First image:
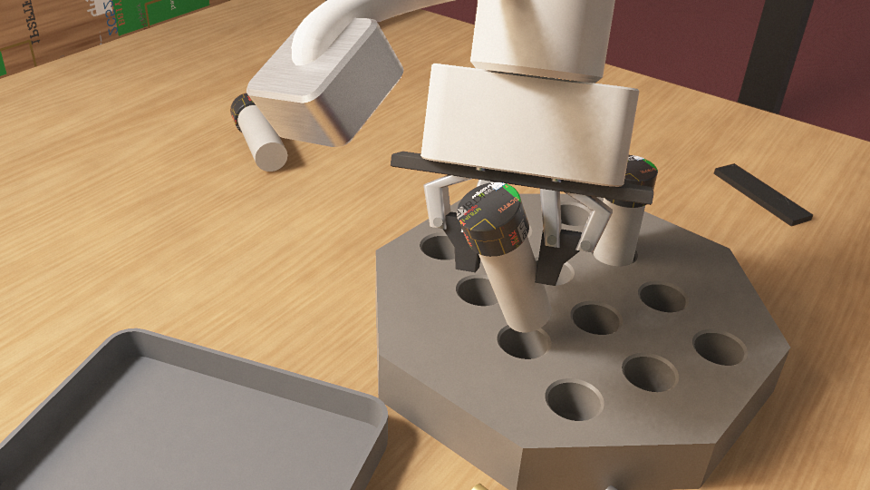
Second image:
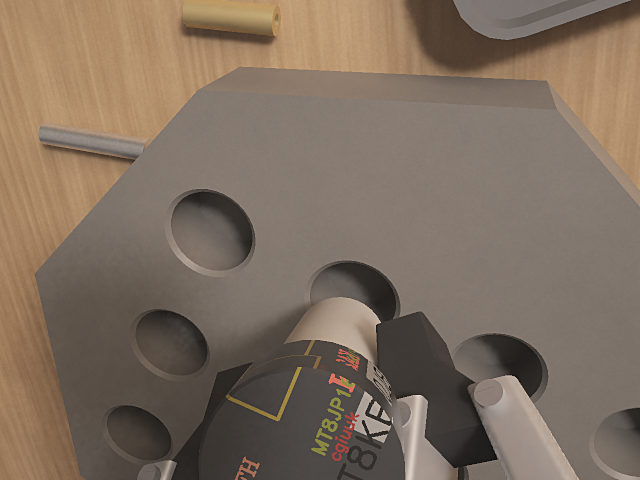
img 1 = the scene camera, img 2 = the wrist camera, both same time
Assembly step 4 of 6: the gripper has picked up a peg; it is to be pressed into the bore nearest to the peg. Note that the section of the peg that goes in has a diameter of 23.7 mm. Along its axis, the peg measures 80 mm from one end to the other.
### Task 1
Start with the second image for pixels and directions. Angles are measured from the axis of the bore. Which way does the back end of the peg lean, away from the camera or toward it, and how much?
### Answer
Toward the camera, 24 degrees.

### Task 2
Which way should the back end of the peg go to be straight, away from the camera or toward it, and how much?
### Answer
Away from the camera, 24 degrees.

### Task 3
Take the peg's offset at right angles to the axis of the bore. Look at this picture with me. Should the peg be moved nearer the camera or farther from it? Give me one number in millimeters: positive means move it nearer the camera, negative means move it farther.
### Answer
+0.8 mm

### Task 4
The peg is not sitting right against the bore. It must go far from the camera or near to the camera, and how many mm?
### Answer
Near to the camera, by 0.8 mm.

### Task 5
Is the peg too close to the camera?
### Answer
No.

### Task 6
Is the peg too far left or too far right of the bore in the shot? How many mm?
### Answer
Right, 0.7 mm
